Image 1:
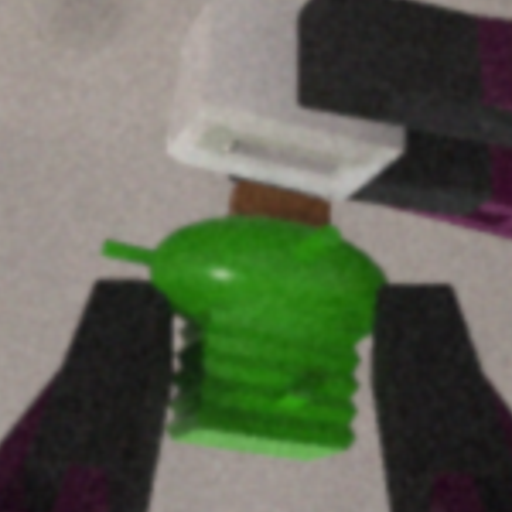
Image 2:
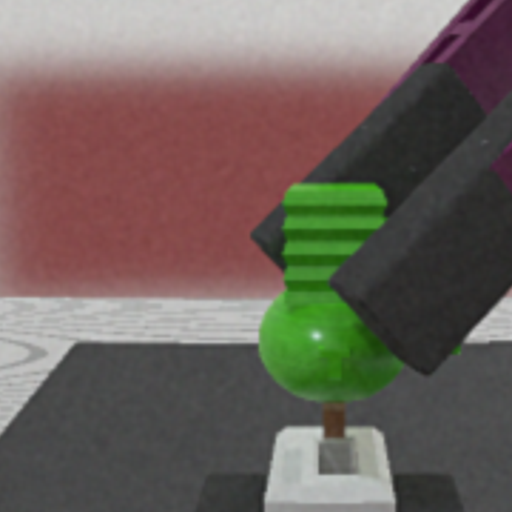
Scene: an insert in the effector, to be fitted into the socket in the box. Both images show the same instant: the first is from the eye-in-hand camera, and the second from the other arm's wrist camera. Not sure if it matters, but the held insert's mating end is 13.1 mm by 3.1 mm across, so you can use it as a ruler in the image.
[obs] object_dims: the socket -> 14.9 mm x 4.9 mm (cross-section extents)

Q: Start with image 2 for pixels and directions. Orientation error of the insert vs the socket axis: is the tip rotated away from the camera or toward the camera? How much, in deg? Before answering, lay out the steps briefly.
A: If it were straight, the insert would be seen about 72° from end-on
It's seen about 72° from end-on
Its rear end leans 72 - 72 = 0°
Answer: 0°
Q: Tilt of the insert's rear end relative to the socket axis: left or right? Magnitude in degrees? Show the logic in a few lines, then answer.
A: Tip at x=334, y=424
30 mm back along its center line: x=334, y=211
If it were straight, that would be at x=334, y=211
The difference has a component of 0.0 px left
At about 7.37 px/mm, that's 0.0 / 7.37 = 0.0 mm
Its rear end leans asin(0.0 / 30) = 0° that way
Answer: 0°
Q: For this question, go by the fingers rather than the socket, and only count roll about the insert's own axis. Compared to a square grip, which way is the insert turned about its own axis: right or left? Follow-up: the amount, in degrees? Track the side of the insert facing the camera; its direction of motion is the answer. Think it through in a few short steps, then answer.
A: Across its tip, its midline runs from x=323, y=424 to x=344, y=424
Square in the fingers, that would run from x=324, y=426 to x=343, y=423
So it's rolled about 21° left
Answer: 21° left
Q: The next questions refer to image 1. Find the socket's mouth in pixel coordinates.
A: x=285, y=162
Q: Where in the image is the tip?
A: x=281, y=193
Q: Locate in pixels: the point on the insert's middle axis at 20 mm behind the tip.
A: x=268, y=341
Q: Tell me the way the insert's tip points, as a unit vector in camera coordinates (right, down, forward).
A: [0.10, -0.85, 0.52]
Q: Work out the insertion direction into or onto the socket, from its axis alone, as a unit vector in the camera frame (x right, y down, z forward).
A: [0.10, -0.85, 0.52]
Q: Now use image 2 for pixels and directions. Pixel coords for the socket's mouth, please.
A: x=335, y=453
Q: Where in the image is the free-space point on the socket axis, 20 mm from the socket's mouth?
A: x=335, y=316
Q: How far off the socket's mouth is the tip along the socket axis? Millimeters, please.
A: 4.4 mm
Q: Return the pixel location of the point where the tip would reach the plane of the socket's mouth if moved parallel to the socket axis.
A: x=334, y=453
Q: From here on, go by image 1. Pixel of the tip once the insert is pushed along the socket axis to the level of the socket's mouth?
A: x=284, y=163
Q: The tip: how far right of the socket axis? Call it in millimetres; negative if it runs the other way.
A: -0.1
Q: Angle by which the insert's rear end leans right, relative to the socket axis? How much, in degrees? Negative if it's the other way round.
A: 0
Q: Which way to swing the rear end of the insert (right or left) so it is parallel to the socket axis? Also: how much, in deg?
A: 0°
